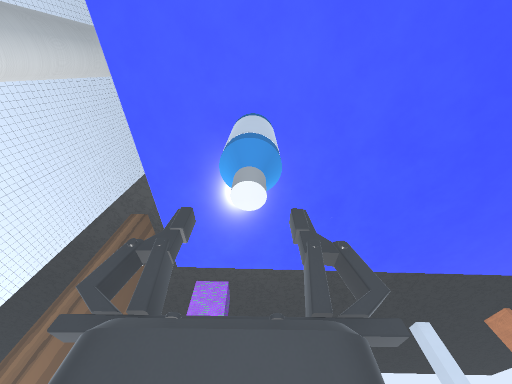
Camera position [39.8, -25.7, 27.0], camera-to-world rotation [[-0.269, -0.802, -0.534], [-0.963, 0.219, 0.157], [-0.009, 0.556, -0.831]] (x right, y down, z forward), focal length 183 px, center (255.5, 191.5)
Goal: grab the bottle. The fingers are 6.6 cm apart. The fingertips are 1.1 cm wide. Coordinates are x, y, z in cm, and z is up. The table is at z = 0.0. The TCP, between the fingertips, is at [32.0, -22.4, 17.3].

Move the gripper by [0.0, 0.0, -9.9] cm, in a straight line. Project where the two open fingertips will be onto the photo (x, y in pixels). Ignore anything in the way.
[219, 157] and [277, 158]

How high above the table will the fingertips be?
7.4 cm

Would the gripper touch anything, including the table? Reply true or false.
true

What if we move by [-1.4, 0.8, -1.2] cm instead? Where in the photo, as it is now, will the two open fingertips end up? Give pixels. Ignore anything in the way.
[197, 220] and [280, 221]

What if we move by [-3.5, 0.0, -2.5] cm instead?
[219, 224] and [292, 225]

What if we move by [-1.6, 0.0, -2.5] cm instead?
[211, 208] and [288, 209]

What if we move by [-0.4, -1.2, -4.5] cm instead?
[223, 182] and [296, 183]

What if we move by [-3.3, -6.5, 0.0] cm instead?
[295, 230] and [385, 231]

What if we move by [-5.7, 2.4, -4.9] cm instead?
[210, 227] and [270, 227]

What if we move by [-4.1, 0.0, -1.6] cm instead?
[220, 237] and [295, 238]

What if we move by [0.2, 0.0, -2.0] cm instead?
[200, 196] and [285, 196]
